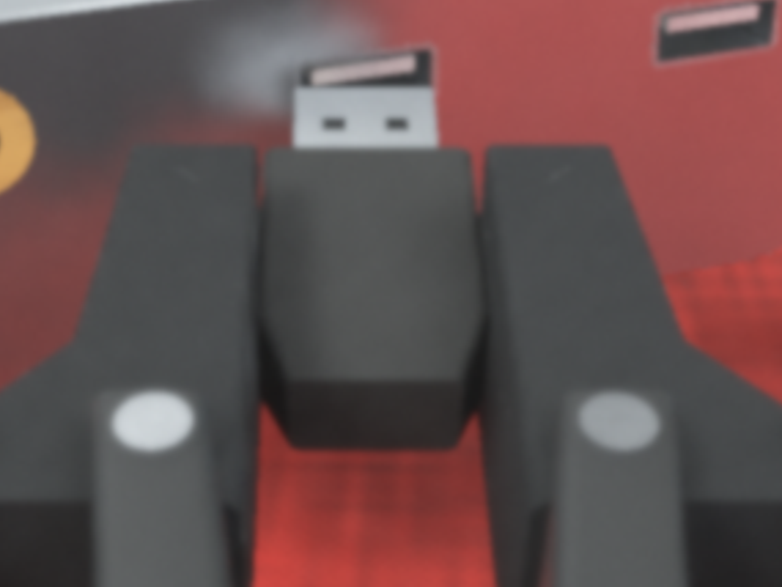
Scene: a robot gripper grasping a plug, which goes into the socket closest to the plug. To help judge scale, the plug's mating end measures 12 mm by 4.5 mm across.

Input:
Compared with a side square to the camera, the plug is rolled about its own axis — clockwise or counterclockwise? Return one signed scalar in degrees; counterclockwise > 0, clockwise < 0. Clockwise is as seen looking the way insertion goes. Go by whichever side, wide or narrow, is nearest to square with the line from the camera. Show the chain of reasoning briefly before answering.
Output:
Across its tip, its midline runs from [295, 107] to [431, 107]
Square to the camera, that would run from [295, 110] to [432, 105]
So it's rolled about 3° clockwise
Answer: -3

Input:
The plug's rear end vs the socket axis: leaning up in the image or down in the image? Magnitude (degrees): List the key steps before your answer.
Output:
Tip at [363, 107]
30 mm back along its center line: [371, 340]
If it were straight, that would be at [498, 262]
The difference has a component of 72.4 px down in the image
At about 11.91 px/mm, that's 72.4 / 11.91 = 6.1 mm
Its rear end leans asin(6.1 / 30) = 12° that way, so its tip points up in the image
Answer: down, 12°

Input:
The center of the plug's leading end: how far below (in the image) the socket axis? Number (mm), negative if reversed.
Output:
0.8

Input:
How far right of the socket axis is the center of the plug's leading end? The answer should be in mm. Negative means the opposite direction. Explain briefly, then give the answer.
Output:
Tip at [363, 107], socket at [367, 82]
Gap along the axis ≈ 3.6 mm
Pushed straight in, it lands at [350, 92]
Its miss has a component of 16.6 px left
Scale that way ≈ 10.65 px/mm
Offset = 16.6 / 10.65 = 1.6 mm
Answer: -1.6

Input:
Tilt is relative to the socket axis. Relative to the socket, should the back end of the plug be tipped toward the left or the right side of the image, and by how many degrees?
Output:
Toward the right side, 17 degrees

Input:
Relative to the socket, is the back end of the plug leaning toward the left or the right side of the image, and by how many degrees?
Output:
Toward the left side, 17 degrees
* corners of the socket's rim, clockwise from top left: [300, 67], [431, 47], [431, 98], [302, 118]
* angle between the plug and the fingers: 0°
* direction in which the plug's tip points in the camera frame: [0.00, -0.66, 0.75]
